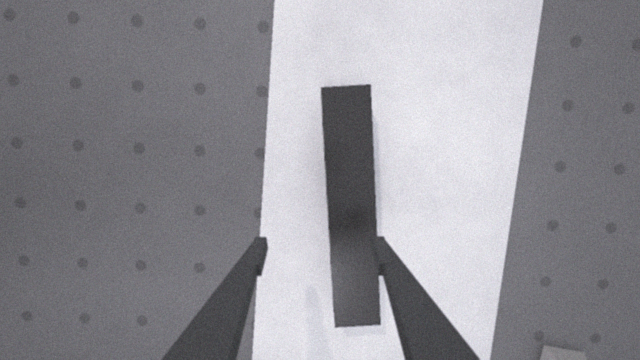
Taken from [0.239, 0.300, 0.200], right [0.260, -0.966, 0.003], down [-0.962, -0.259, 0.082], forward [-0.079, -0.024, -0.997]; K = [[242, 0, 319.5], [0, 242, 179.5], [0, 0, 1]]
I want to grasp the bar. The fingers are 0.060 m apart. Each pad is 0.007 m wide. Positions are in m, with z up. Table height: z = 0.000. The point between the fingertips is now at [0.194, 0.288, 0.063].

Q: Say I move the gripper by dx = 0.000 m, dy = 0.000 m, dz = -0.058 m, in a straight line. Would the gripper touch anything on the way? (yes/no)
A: yes
